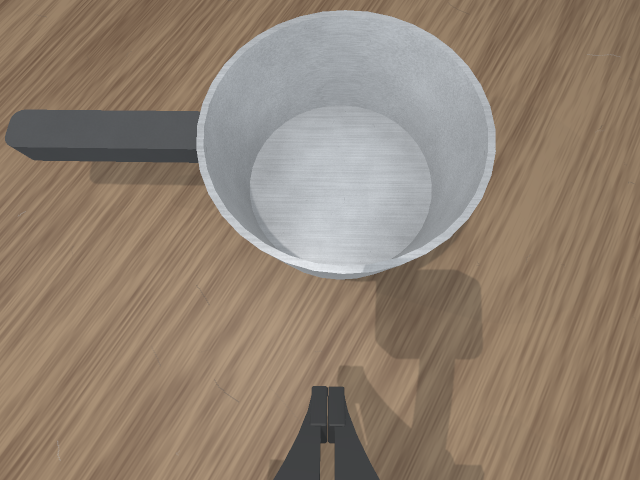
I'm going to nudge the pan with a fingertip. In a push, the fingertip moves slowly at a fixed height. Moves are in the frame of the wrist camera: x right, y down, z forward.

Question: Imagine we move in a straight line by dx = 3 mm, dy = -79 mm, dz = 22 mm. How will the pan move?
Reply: It slides along with almost no turn.

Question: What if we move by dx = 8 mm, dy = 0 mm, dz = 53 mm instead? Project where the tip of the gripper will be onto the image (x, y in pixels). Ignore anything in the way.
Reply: [340, 352]

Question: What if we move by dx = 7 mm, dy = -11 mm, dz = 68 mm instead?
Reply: [337, 326]

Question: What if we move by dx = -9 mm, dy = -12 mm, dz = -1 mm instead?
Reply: [304, 366]

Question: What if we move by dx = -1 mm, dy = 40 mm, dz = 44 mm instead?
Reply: [323, 433]

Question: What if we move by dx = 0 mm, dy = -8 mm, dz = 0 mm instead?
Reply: [328, 374]

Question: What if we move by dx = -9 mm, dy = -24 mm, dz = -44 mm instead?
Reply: [301, 379]

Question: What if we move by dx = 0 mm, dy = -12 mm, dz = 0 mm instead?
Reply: [328, 364]
